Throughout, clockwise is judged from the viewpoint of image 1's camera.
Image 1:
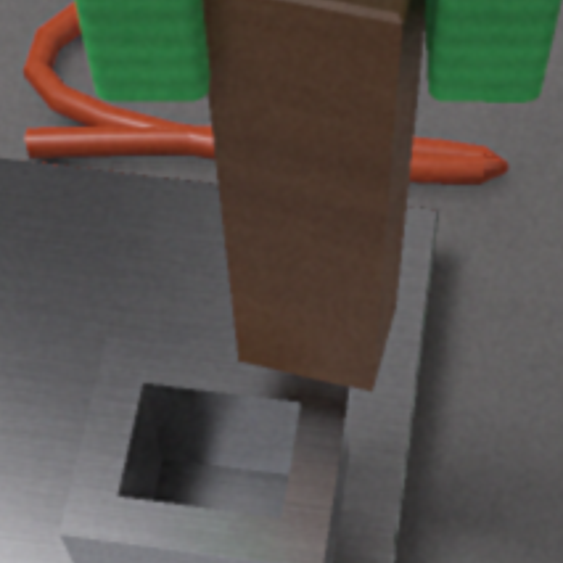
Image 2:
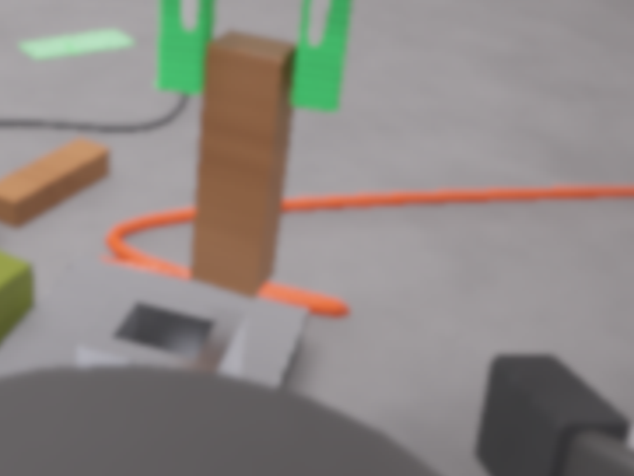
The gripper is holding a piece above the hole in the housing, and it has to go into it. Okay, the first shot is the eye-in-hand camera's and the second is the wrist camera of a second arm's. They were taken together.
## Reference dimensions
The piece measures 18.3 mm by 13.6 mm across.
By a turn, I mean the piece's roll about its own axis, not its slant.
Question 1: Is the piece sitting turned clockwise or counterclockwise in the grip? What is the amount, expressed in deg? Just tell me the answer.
15° clockwise
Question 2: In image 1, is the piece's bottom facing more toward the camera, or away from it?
away
